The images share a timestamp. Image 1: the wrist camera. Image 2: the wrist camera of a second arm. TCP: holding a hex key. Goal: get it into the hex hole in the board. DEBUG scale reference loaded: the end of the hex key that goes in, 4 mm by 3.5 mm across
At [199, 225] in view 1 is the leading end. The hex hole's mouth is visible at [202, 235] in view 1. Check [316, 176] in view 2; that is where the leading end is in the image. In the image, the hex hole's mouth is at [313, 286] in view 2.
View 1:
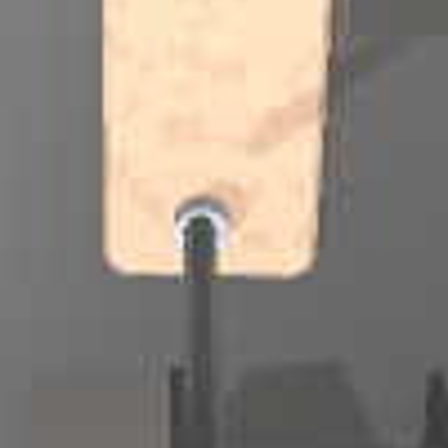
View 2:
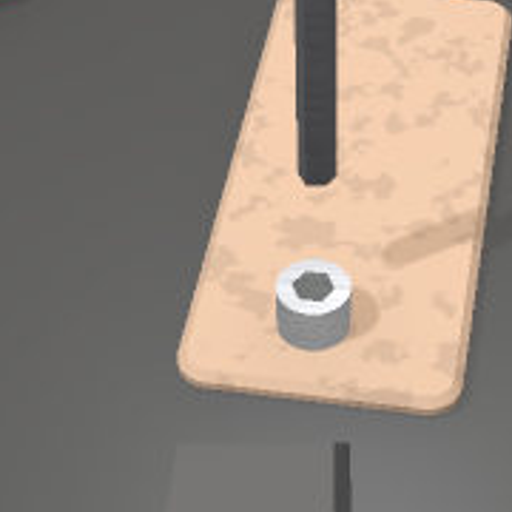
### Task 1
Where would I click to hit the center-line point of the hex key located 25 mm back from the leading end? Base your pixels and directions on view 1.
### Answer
[201, 306]
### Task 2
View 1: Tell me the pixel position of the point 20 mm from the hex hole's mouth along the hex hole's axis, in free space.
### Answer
[203, 295]
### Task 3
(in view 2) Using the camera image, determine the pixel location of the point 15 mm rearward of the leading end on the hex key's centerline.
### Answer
[316, 59]
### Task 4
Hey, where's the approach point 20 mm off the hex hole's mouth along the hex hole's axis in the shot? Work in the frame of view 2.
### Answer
[312, 142]
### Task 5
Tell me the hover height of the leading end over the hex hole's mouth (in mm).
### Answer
10.4
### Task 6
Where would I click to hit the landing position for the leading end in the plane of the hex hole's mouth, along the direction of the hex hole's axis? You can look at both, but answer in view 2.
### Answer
[317, 247]
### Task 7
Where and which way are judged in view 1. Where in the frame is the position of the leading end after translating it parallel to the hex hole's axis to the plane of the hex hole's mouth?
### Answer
[199, 197]
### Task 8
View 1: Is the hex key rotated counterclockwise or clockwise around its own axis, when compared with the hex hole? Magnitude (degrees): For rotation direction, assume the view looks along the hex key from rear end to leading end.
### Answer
3.5° counterclockwise
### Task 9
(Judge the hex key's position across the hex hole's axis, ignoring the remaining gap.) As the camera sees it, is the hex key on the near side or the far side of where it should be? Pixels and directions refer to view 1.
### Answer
the near side
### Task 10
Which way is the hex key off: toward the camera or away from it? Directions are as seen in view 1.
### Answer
Toward the camera, 5.7 mm.
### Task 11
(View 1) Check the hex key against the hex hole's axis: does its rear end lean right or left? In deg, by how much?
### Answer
0.0°
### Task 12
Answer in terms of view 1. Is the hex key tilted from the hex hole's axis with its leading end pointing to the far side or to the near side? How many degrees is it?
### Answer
0.0°
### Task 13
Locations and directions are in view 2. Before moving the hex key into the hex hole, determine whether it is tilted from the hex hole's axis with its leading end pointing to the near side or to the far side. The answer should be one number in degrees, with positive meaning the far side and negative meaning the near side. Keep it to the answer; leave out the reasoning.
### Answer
0.0
